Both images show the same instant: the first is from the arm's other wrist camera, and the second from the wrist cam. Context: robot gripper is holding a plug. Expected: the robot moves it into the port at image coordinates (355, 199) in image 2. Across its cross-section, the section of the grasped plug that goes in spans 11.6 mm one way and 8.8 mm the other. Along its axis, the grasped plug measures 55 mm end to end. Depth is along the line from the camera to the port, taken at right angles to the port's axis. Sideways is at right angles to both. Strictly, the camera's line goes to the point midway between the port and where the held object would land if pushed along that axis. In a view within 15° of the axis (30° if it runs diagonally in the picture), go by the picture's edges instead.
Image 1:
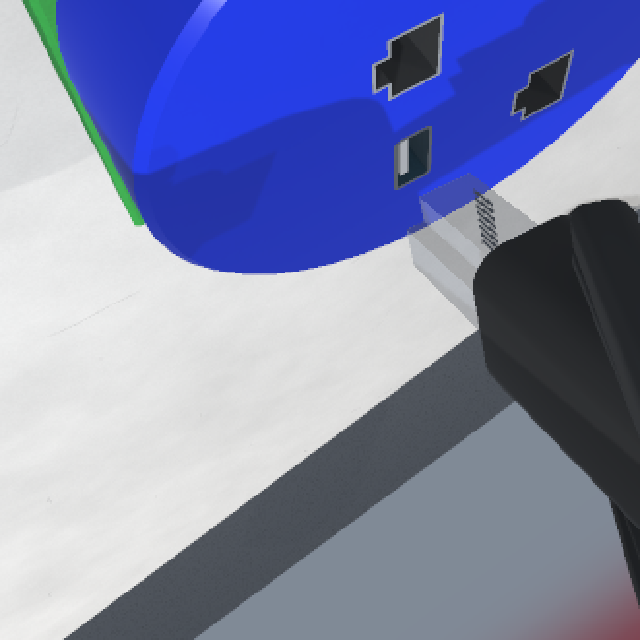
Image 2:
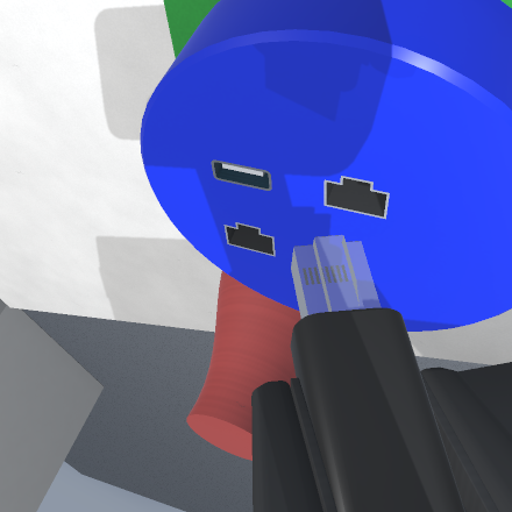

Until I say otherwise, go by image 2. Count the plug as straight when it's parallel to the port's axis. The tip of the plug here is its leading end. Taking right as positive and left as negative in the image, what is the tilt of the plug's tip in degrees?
-27.6°
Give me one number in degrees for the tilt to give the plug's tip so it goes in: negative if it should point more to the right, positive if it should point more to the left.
-27.6°
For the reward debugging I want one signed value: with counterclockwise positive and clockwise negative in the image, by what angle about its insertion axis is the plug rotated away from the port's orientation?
-6.0°
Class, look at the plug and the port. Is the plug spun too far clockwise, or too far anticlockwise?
clockwise
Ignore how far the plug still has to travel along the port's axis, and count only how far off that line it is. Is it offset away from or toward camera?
Toward
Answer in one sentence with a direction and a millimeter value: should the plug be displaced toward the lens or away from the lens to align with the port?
It should be displaced 9 mm away from the lens.
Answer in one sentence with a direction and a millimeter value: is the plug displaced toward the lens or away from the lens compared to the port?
It is displaced 9 mm toward the lens.
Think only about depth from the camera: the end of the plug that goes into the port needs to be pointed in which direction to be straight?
Toward the camera
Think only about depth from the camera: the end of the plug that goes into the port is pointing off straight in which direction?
Away from the camera
